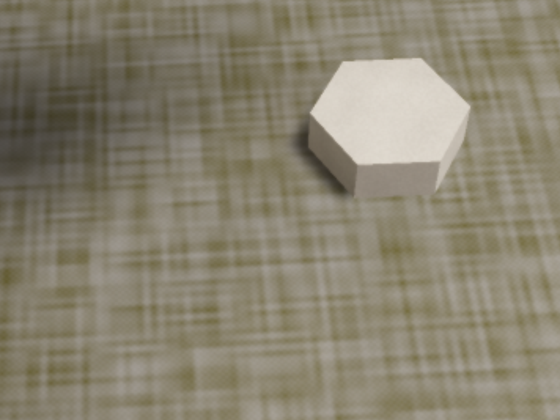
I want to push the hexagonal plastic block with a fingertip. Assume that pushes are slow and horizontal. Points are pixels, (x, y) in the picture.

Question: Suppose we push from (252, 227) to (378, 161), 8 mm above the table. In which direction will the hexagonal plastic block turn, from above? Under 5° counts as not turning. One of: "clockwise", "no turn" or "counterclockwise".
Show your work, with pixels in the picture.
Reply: In the picture, it goes mostly right.
The center of mass is at (387, 126).
The push's line passes below the center of mass.
Pushing right, below the center of mass, turns it counterclockwise.
Answer: counterclockwise
